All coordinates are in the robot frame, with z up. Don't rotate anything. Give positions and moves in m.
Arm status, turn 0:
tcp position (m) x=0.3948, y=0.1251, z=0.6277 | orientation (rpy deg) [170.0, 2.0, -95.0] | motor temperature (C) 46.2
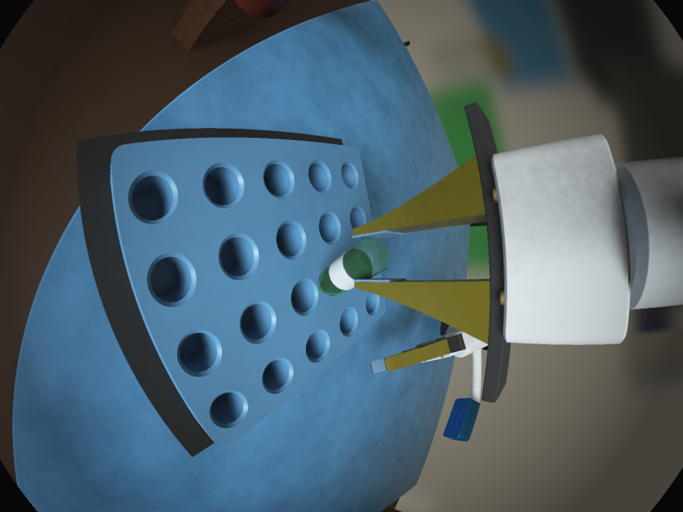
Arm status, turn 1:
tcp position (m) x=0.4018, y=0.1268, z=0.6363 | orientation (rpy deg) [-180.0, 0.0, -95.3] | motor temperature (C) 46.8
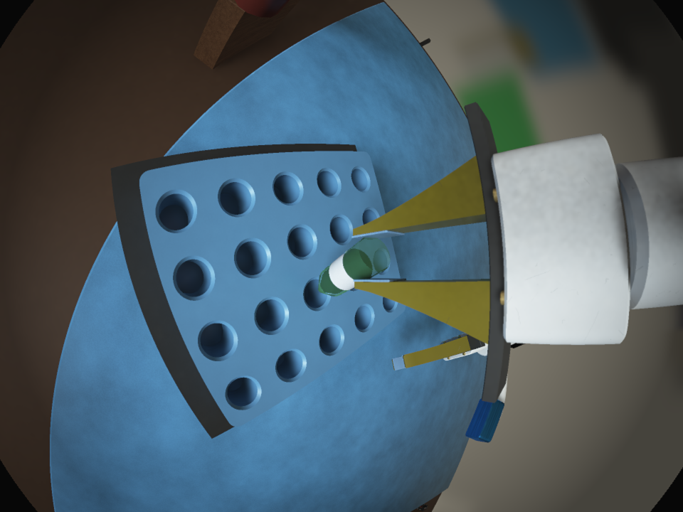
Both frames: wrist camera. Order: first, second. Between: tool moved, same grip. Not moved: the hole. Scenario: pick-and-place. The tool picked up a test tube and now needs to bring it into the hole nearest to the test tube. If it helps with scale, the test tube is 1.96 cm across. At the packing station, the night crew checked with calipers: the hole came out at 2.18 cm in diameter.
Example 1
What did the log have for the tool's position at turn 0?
x=0.3948, y=0.1251, z=0.6277

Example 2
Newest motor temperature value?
46.8 C

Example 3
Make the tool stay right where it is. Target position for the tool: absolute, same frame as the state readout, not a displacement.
x=0.4018, y=0.1268, z=0.6363
